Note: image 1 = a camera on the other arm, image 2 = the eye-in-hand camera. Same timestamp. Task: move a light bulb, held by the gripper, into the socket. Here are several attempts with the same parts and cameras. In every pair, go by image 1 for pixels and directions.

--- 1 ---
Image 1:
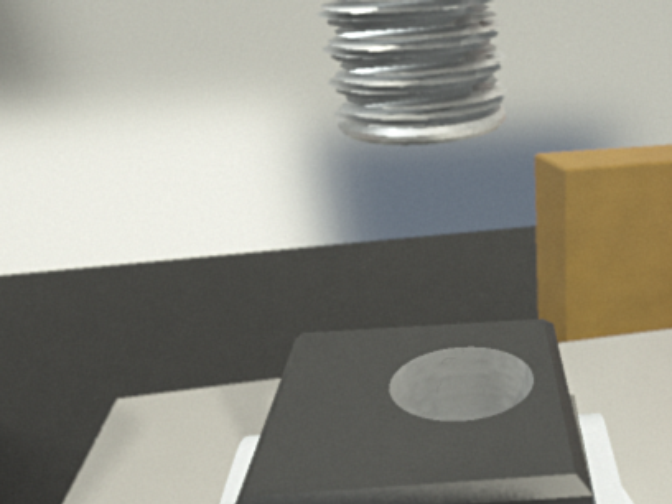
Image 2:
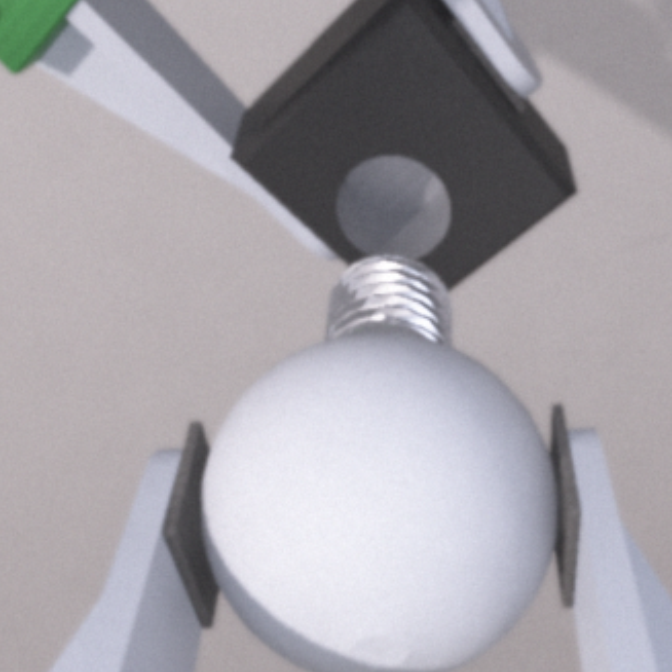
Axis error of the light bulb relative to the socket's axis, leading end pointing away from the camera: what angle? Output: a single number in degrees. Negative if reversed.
0
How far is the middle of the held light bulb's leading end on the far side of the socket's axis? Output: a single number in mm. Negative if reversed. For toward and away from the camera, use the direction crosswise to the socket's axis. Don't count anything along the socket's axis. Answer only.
-1.2
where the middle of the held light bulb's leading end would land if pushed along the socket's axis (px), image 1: [451, 387]

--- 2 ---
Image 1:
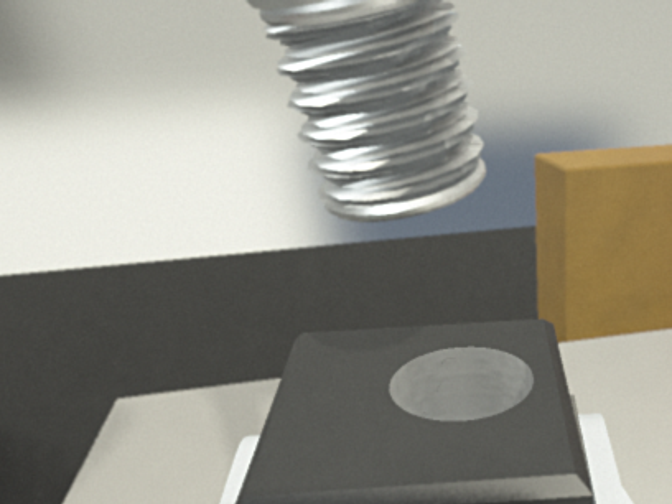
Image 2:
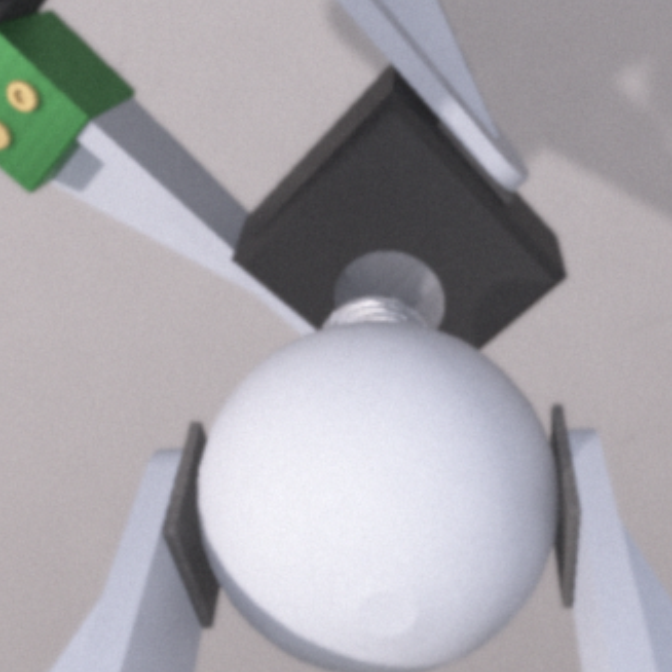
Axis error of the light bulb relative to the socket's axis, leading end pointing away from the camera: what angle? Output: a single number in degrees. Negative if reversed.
2
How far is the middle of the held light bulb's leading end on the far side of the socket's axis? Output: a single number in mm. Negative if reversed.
-4.3
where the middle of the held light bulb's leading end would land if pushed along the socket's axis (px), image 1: [433, 402]
